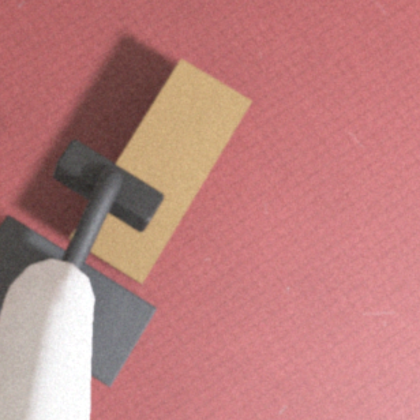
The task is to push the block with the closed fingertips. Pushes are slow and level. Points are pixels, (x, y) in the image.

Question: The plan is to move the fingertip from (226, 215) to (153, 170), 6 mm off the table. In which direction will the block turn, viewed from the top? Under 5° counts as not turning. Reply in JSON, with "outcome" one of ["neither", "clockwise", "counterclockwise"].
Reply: {"outcome": "neither"}
